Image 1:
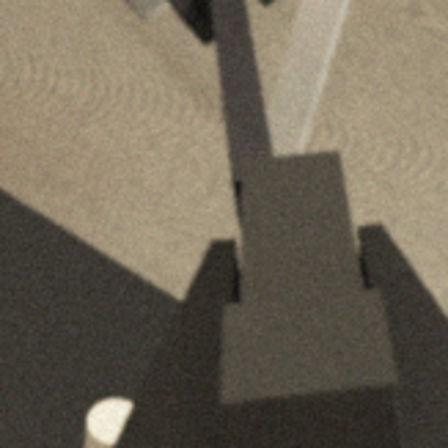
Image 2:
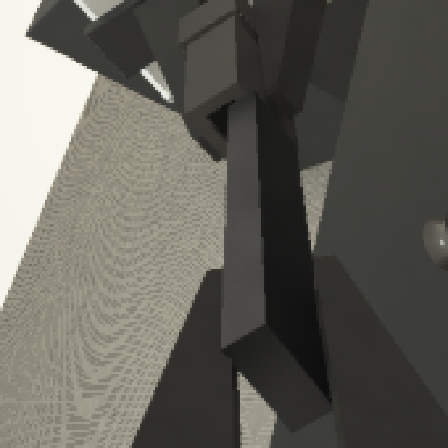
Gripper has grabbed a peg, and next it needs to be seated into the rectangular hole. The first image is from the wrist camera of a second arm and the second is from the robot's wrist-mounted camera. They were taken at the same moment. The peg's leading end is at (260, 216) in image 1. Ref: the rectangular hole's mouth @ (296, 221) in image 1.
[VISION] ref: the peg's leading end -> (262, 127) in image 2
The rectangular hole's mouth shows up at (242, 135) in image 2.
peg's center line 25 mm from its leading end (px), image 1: (243, 102)
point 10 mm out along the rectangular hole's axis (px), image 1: (292, 179)
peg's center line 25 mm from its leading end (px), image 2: (266, 188)
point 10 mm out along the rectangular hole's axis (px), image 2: (244, 165)
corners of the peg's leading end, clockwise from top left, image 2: (228, 106), (254, 90), (296, 148), (271, 163)
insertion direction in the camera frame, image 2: [-0.11, -0.50, 0.86]
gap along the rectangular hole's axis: 1.8 mm
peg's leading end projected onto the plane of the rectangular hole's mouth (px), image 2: (262, 122)
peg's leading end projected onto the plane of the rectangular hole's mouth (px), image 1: (260, 224)
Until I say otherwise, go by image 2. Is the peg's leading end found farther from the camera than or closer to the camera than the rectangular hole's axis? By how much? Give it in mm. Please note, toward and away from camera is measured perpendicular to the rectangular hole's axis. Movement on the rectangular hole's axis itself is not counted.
2.6 mm closer
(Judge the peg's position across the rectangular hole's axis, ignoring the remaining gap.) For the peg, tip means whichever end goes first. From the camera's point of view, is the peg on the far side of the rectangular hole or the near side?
The near side
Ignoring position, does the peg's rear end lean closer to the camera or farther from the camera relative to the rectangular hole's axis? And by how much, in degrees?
11 deg closer
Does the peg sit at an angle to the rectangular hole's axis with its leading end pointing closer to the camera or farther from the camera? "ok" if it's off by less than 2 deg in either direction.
farther
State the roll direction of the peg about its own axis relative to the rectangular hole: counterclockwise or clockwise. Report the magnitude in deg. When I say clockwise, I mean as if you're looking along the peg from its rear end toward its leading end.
2 deg clockwise
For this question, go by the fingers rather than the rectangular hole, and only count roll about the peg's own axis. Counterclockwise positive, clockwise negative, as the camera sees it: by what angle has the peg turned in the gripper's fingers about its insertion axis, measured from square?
28°
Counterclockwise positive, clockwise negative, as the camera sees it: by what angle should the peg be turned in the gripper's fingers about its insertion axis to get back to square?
-28°
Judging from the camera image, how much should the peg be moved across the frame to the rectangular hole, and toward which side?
4.1 mm toward the left
